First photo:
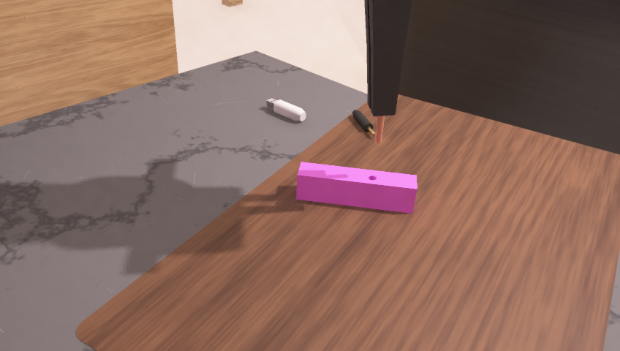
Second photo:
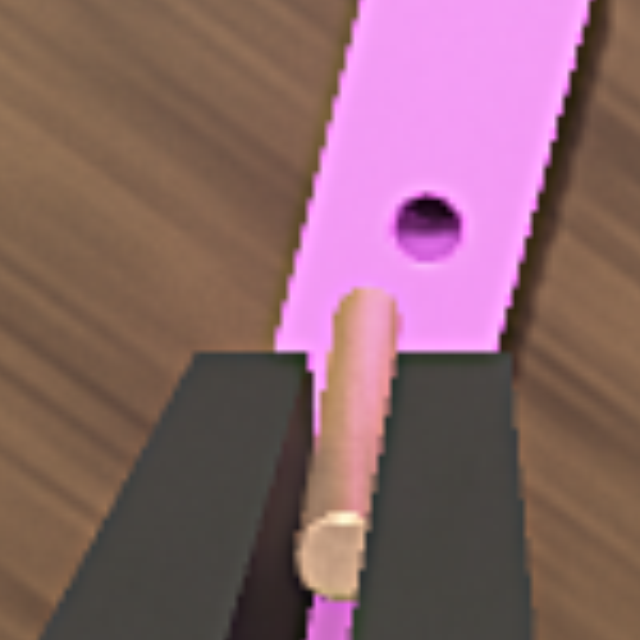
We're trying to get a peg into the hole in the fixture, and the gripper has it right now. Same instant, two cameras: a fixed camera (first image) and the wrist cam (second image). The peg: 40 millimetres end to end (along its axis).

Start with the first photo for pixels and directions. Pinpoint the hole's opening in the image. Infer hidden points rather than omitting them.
[372, 177]
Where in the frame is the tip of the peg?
[378, 141]
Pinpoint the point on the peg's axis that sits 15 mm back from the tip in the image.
[380, 123]
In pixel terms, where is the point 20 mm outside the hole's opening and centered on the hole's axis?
[375, 155]
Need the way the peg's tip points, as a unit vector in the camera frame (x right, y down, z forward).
[-0.04, 0.82, 0.57]
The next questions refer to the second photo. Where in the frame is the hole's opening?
[427, 231]
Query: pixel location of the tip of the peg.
[368, 317]
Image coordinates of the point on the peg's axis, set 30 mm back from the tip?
[350, 485]
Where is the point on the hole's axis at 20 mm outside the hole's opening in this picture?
[417, 298]
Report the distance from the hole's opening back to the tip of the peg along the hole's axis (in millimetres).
30 mm
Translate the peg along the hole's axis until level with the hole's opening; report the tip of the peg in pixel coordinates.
[392, 212]
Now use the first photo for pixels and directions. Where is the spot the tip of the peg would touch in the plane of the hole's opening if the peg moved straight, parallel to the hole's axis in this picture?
[373, 175]
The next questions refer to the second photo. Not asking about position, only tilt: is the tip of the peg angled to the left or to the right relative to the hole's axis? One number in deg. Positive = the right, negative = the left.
-2
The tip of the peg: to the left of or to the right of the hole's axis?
left
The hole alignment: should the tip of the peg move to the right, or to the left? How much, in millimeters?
right, 3 mm
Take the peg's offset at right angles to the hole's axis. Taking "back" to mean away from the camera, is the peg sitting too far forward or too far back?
too far forward
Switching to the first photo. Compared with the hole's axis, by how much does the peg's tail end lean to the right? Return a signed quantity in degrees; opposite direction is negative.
-1
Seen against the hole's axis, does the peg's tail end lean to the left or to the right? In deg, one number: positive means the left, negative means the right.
1
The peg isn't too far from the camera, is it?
Yes, it is.
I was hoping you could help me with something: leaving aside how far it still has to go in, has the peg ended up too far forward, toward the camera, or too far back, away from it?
back
